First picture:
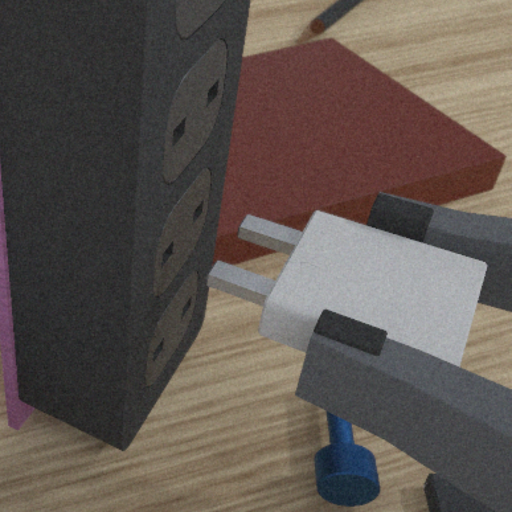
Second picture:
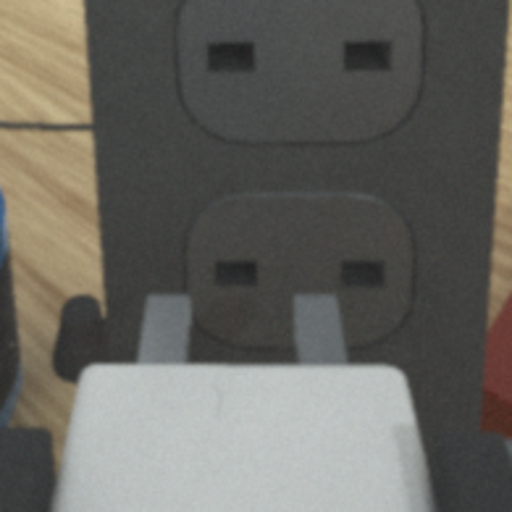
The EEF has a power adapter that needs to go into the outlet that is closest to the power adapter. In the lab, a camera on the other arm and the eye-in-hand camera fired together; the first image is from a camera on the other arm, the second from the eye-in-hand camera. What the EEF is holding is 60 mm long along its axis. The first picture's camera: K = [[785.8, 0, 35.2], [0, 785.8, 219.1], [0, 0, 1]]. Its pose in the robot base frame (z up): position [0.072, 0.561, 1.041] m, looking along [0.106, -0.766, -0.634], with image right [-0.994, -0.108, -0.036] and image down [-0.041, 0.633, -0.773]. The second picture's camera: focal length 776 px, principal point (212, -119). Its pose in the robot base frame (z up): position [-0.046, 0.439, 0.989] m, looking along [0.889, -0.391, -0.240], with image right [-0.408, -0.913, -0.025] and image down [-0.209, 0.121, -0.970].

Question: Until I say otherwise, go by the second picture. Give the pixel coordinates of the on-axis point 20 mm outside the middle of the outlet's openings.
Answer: (309, 372)
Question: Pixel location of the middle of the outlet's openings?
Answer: (298, 273)
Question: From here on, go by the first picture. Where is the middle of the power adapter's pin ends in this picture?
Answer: (226, 248)
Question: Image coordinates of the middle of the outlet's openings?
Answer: (183, 232)
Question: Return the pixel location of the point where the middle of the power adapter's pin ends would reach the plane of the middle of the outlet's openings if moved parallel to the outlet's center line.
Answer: (171, 228)
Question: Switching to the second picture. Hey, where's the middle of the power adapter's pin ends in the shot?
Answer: (241, 304)
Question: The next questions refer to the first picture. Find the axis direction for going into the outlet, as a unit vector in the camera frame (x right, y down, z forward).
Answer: [-0.85, -0.31, 0.43]
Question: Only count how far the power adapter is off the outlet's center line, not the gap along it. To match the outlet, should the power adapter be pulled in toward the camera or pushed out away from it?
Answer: Pushed out
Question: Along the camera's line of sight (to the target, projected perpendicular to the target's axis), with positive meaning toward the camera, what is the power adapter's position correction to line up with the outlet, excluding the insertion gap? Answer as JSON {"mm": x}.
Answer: {"mm": -13}
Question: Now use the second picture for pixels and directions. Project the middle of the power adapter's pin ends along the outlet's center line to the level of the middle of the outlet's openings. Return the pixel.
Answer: (241, 231)
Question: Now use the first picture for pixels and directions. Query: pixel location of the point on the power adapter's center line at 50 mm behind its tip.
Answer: (422, 315)
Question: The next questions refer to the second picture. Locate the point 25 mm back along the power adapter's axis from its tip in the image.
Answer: (242, 464)
